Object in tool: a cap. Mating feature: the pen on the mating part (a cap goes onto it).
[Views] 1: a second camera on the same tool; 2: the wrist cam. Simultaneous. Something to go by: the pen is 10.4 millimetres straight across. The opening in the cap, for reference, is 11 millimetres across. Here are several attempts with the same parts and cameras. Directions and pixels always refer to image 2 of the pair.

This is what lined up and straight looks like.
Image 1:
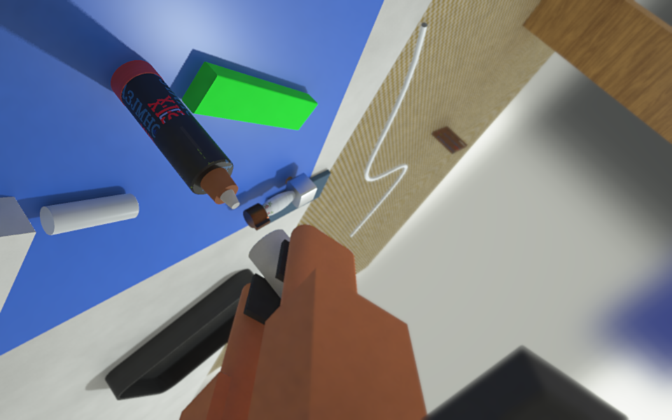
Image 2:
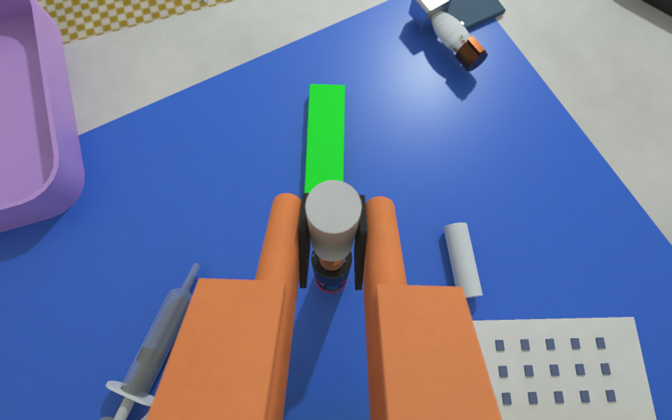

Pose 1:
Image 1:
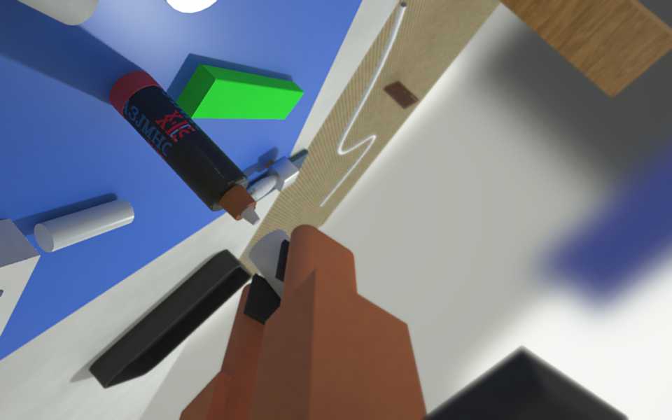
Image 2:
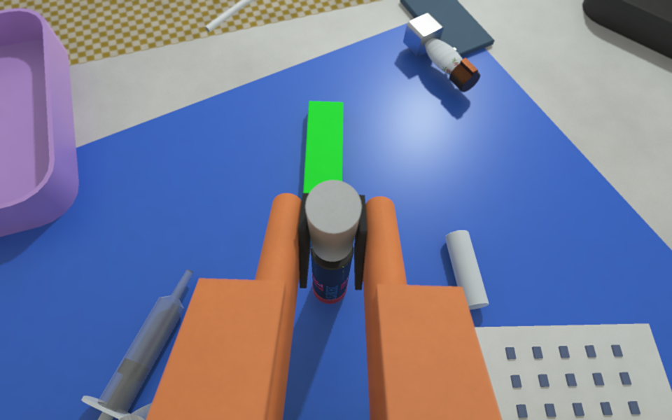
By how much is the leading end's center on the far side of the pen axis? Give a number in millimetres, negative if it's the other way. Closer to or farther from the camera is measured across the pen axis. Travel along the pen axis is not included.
-5.4
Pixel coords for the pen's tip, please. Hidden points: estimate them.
(333, 236)

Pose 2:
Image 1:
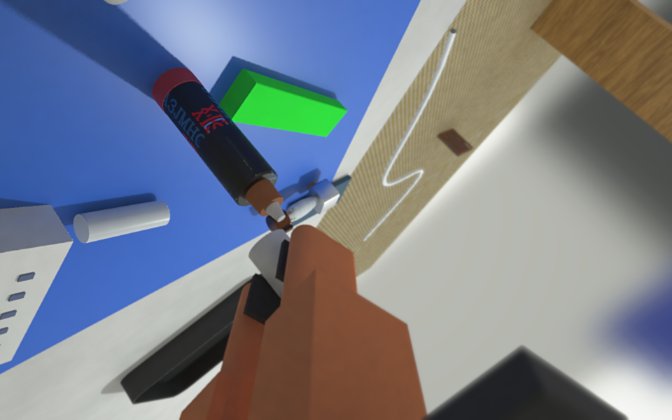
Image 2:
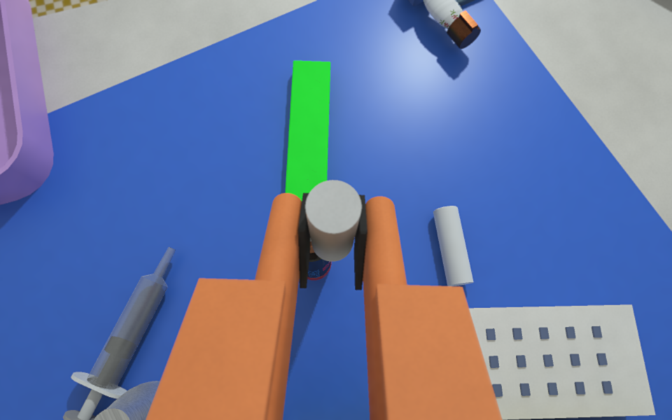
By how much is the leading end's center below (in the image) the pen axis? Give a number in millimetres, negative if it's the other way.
4.2
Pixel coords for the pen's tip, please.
(309, 231)

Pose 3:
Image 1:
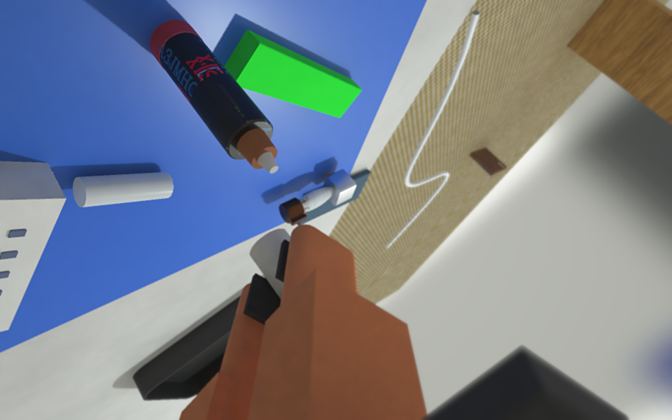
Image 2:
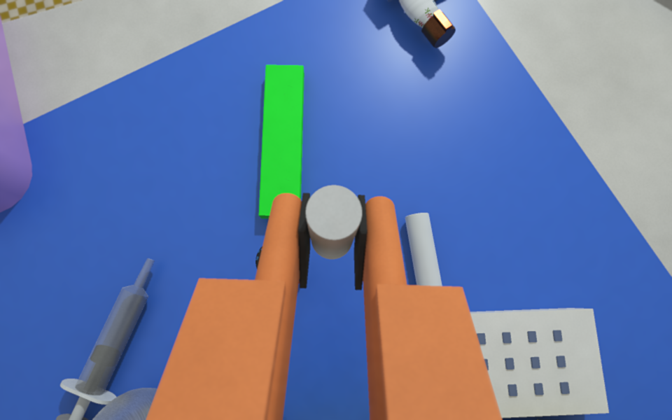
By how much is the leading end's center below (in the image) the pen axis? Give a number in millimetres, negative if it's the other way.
-5.5
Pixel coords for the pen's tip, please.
(272, 257)
